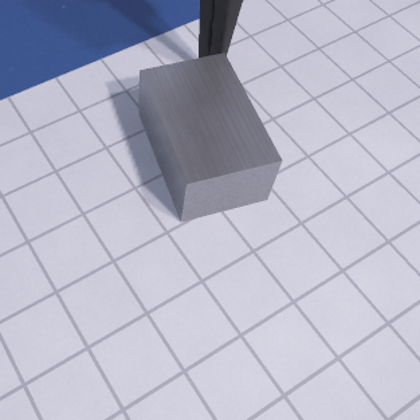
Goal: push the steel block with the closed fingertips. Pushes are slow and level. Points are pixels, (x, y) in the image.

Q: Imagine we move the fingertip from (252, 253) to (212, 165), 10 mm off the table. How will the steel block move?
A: It slides along with almost no turn.
